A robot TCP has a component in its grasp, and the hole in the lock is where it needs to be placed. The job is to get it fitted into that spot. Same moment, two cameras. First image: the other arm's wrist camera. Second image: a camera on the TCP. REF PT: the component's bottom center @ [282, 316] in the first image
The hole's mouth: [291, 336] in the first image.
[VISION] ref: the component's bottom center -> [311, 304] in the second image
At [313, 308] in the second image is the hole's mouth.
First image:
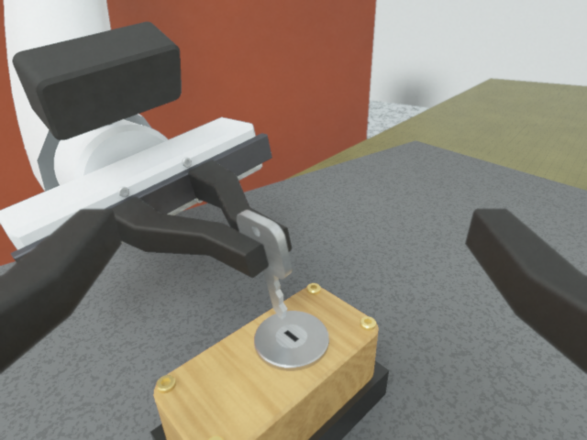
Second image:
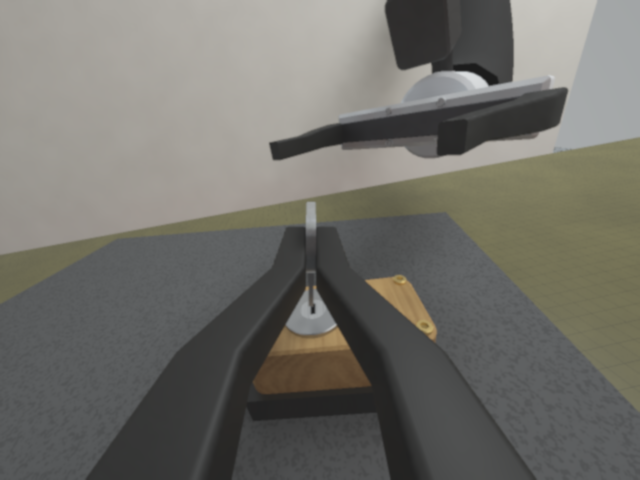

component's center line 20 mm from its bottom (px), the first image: [272, 279]
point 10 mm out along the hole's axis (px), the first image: [290, 317]
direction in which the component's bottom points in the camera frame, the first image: [0.17, 0.83, 0.53]
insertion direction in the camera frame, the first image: [0.02, 0.87, 0.49]
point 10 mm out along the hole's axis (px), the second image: [310, 293]
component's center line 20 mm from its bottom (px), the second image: [311, 270]
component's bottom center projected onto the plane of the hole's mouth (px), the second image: [313, 316]
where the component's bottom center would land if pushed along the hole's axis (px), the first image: [283, 329]
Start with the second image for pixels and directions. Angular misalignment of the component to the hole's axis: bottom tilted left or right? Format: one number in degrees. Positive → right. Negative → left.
-8
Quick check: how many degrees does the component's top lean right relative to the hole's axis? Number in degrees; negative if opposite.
+8
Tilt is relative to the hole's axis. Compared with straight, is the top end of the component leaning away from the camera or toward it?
Toward
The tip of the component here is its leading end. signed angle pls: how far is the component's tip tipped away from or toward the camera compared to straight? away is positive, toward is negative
+4°
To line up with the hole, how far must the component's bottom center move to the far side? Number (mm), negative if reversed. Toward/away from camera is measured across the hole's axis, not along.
+4.9
